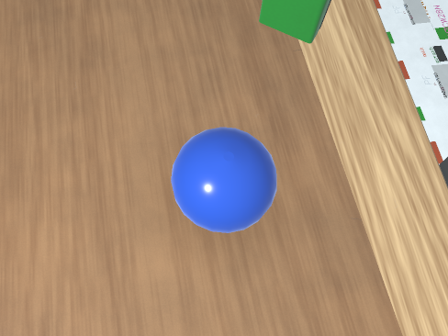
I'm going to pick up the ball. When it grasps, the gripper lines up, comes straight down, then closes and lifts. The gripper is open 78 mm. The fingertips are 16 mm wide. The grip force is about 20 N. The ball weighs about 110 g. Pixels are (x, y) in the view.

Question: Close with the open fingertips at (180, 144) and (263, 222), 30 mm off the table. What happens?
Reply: It's held firmly, and lifts cleanly.
